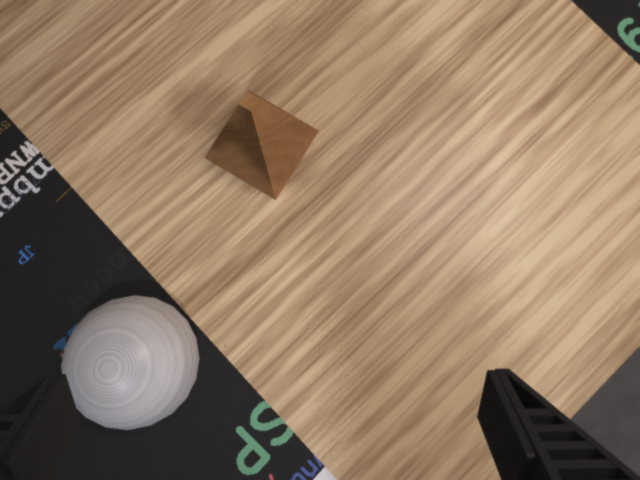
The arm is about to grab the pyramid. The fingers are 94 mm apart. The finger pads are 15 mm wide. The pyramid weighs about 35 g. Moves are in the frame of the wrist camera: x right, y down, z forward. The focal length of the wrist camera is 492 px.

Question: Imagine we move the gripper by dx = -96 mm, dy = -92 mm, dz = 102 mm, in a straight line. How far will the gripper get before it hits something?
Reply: All the way
